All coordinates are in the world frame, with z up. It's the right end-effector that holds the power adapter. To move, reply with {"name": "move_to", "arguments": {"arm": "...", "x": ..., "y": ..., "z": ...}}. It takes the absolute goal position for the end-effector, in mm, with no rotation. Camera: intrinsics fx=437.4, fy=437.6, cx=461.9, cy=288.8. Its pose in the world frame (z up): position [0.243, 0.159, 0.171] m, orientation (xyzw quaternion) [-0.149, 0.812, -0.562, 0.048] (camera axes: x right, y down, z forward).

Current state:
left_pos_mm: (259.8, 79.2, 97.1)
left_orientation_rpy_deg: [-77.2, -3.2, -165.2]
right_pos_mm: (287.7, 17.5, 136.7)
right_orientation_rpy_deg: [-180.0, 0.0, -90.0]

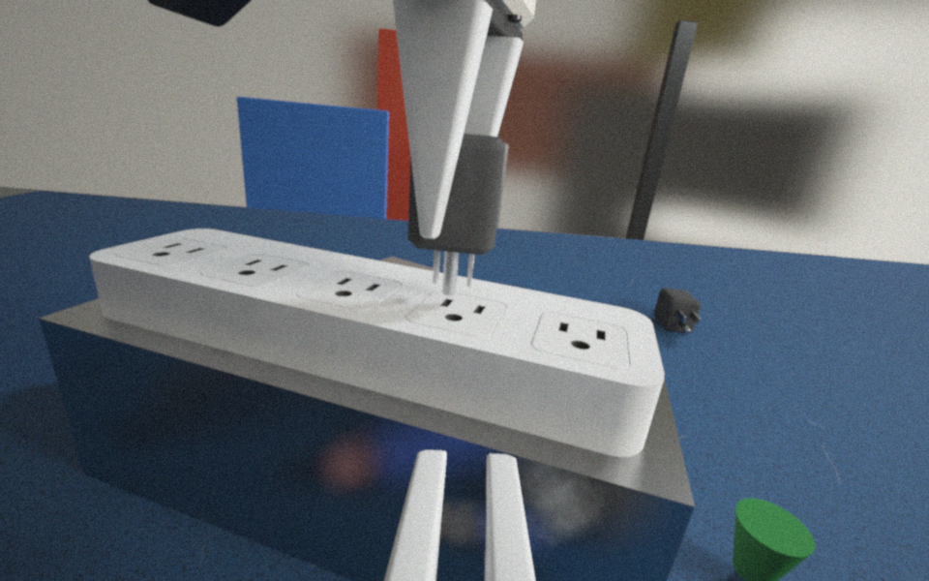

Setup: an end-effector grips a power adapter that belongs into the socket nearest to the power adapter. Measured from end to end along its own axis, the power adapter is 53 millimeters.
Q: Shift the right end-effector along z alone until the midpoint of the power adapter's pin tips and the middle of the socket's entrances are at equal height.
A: {"name": "move_to", "arguments": {"arm": "right", "x": 287.7, "y": 17.5, "z": 129.9}}
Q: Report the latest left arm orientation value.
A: [-77.2, -3.2, -165.2]
